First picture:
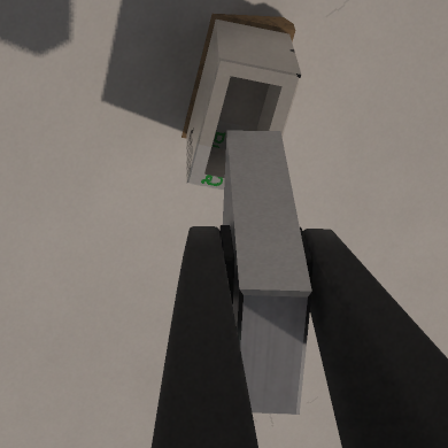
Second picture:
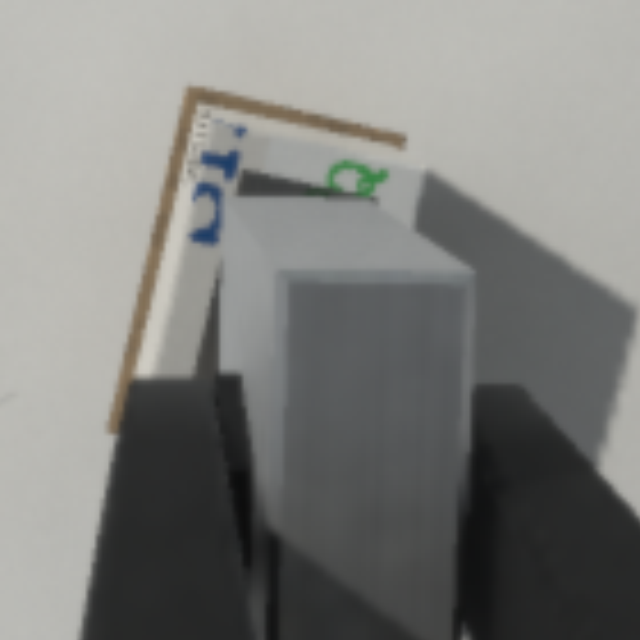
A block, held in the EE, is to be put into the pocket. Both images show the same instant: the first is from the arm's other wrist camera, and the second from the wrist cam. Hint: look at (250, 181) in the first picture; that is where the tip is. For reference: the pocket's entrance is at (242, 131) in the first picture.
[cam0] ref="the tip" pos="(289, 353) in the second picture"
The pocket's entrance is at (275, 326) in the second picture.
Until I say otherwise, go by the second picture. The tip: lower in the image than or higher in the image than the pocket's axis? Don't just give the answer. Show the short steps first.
Tip at (289, 353), pocket at (275, 326)
Gap along the axis ≈ 22.9 mm
Pushed straight in, it lands at (269, 313)
Its miss has a component of 12.7 px up in the image
Scale that way ≈ 12.07 px/mm
Offset = 12.7 / 12.07 = 1.1 mm
Final answer: higher

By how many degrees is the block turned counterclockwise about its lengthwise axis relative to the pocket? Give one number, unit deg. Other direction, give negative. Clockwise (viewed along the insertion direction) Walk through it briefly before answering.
Across its tip, its midline runs from (226, 351) to (352, 354)
Matched to the pocket, that would run from (228, 339) to (350, 366)
So it's rolled about 12° counterclockwise
Final answer: 12

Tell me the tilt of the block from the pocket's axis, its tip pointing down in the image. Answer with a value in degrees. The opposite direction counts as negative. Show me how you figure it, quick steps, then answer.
Tip at (289, 353)
50 mm back along its center line: (356, 467)
If it were straight, that would be at (354, 481)
The difference has a component of 13.8 px up in the image
At about 17.82 px/mm, that's 13.8 / 17.82 = 0.8 mm
Its back end leans asin(0.8 / 50) = 1° that way, so its tip points down in the image
Final answer: 1

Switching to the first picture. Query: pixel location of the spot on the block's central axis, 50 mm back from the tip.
(267, 329)

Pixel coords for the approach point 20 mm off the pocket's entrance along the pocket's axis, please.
(247, 170)

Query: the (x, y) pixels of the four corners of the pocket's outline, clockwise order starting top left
(230, 76), (282, 86), (253, 183), (204, 174)

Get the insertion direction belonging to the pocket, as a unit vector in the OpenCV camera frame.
[0.09, -0.47, 0.88]

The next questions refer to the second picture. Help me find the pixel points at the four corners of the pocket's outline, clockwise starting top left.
(241, 168), (378, 198), (309, 481), (175, 451)

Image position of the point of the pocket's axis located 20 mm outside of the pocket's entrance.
(293, 361)

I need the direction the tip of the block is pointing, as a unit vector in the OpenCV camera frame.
[0.09, -0.12, 0.99]

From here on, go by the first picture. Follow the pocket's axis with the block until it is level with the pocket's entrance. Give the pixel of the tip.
(244, 135)

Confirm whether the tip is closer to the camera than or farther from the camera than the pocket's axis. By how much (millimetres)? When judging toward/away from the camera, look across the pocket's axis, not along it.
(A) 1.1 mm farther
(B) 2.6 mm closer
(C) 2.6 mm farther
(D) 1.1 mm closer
A

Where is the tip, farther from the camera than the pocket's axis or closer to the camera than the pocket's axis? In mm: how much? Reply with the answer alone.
farther, 1.1 mm

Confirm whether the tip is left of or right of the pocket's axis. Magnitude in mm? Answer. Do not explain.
right, 0.4 mm

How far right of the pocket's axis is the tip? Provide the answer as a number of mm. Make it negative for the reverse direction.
0.4
